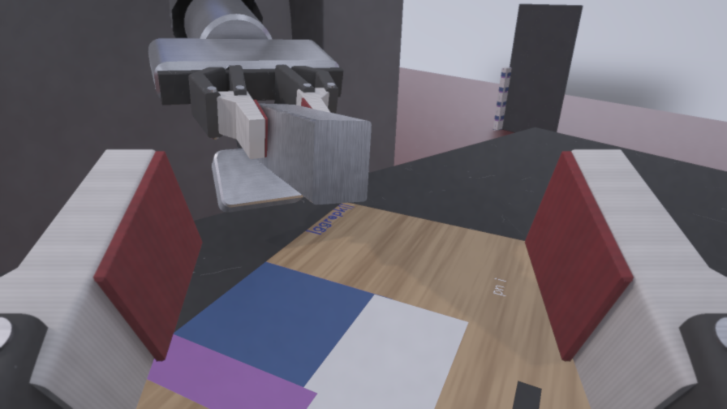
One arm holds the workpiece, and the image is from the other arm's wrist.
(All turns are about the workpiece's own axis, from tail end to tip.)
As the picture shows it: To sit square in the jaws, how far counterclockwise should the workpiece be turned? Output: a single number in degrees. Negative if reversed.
5

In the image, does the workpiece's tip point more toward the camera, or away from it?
toward
